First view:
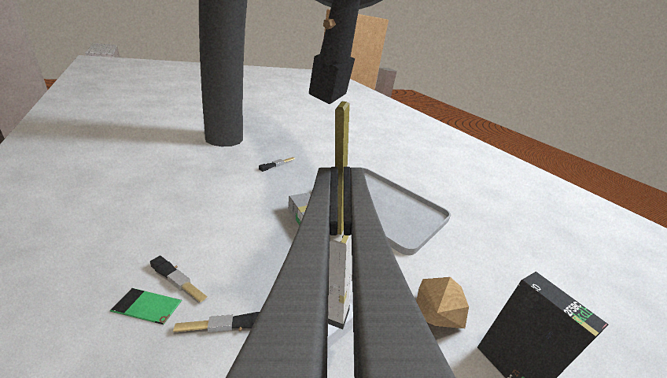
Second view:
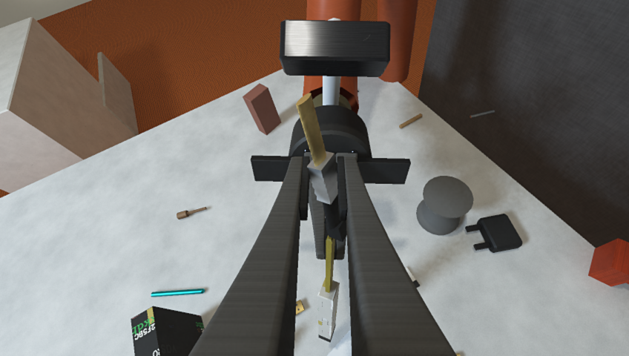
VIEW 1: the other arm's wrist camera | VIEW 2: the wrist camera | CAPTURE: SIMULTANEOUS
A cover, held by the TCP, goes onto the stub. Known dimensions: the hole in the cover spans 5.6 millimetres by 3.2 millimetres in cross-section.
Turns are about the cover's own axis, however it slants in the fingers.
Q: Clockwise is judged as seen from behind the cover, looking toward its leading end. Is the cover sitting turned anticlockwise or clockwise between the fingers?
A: clockwise
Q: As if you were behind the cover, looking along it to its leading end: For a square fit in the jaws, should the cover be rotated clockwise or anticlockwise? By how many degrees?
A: anticlockwise, 30.6 degrees
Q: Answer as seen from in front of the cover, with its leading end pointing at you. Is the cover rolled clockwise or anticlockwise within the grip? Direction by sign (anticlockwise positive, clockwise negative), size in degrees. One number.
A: 30.6
